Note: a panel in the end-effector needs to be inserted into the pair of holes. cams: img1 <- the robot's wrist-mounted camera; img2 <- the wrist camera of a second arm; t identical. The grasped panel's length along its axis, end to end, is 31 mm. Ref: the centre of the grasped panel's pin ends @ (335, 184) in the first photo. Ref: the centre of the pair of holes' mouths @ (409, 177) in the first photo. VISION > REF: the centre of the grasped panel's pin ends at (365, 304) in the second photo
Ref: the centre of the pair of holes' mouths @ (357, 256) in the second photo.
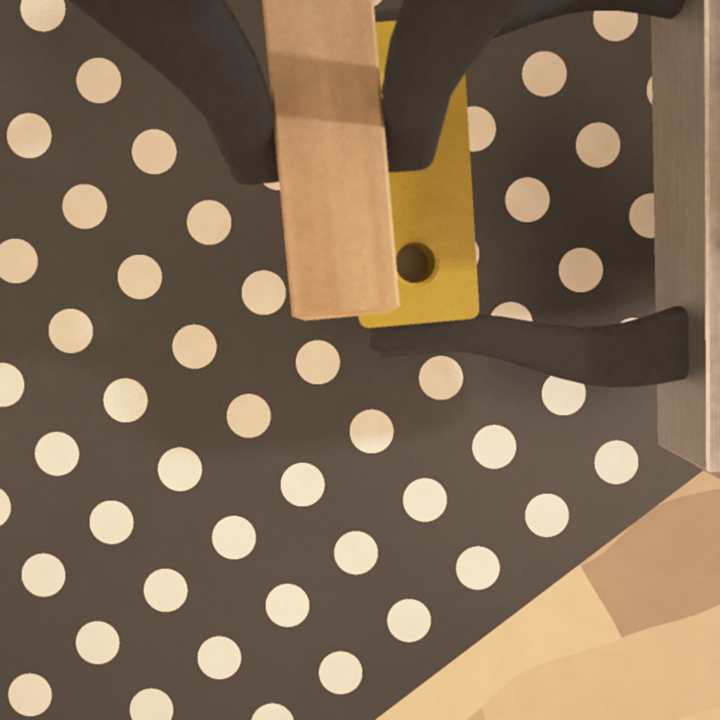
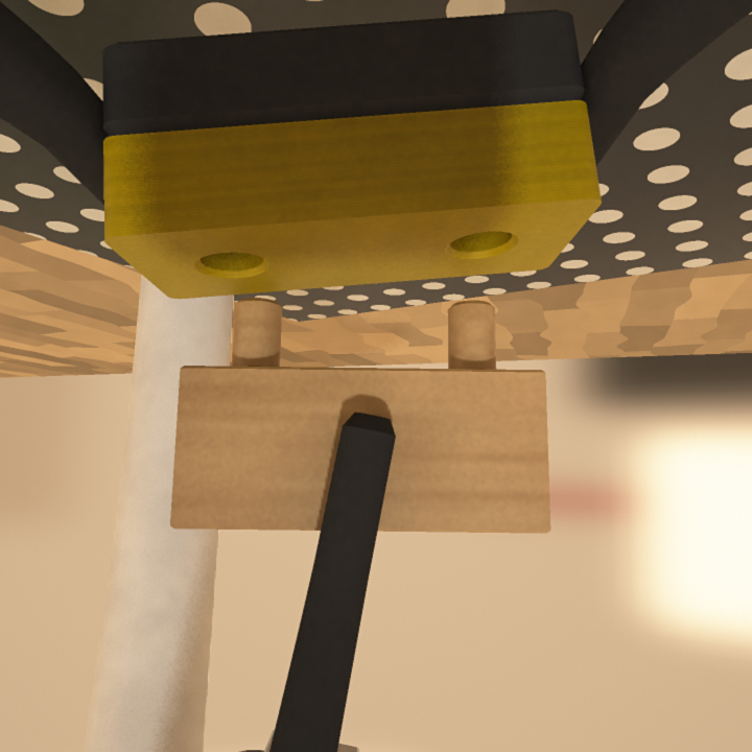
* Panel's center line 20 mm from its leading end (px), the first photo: (331, 147)
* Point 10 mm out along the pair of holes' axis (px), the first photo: (416, 166)
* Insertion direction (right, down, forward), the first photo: [-0.03, -0.14, 0.99]
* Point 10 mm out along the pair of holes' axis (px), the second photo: (363, 335)
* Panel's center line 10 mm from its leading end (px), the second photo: (363, 372)
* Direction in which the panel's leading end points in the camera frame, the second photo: [0.01, -0.99, 0.16]
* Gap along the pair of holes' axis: 2.3 mm
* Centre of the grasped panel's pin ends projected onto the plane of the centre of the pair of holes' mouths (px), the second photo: (363, 289)
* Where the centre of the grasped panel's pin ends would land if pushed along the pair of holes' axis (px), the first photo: (335, 186)

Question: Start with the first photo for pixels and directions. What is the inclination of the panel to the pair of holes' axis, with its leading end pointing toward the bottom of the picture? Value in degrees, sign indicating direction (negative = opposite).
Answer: +5

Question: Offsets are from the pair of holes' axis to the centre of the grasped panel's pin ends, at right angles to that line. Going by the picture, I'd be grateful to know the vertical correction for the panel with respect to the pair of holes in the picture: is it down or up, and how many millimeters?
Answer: Up, 1.7 mm

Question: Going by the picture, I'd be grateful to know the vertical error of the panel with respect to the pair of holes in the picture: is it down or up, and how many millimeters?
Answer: Down, 1.7 mm

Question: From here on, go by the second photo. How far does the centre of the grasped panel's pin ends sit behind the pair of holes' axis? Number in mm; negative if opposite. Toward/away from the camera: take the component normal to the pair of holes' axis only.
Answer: +13.5

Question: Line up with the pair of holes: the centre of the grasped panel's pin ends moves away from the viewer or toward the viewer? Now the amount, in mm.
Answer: Toward, 13.5 mm
